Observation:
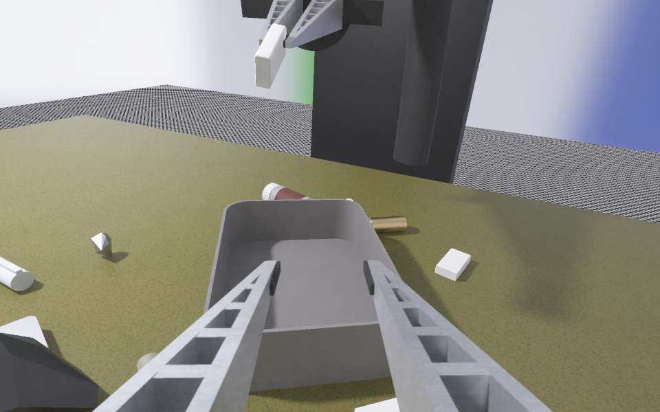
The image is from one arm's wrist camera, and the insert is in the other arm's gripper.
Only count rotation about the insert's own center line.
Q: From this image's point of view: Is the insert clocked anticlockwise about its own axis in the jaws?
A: No
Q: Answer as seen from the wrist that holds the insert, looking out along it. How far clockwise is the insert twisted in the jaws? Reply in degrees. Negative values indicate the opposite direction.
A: -8
